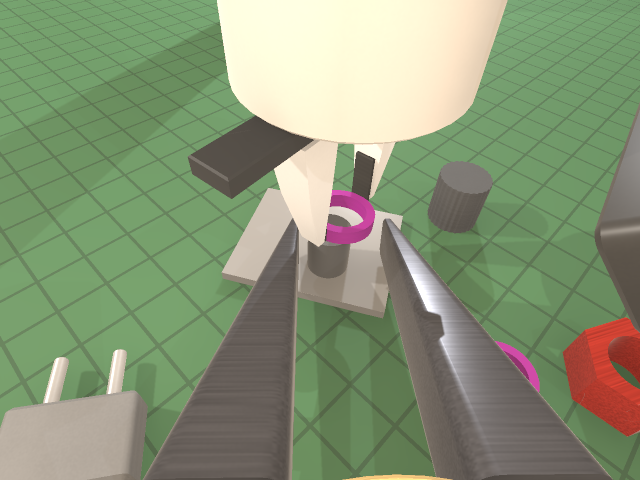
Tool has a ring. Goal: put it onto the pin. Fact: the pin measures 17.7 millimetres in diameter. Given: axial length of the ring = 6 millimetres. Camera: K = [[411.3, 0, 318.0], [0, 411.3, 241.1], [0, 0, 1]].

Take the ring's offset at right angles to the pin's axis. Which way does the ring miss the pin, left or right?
right

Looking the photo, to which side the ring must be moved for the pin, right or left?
Left

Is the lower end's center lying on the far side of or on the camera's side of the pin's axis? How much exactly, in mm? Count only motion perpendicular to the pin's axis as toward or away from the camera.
Far side, 1.4 mm

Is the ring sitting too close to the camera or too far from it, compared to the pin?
Too far

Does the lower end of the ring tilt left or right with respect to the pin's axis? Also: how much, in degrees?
Left, 2°

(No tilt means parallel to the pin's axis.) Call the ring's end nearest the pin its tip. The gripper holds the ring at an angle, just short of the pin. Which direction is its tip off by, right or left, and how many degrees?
Left, 2 degrees

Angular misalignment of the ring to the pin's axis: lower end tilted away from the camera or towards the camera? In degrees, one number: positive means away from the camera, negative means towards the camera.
-5

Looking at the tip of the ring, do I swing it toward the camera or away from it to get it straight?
Away

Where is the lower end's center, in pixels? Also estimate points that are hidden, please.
[339, 221]

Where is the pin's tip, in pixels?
[330, 229]

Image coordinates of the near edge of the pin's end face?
[328, 245]

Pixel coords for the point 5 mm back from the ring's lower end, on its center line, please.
[341, 211]

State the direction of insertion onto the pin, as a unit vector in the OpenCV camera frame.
[-0.04, 0.67, 0.74]

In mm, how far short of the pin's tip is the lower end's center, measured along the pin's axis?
3.4 mm

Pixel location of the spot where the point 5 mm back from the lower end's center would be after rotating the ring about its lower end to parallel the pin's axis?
[340, 212]

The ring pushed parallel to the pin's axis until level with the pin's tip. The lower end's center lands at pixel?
[338, 227]
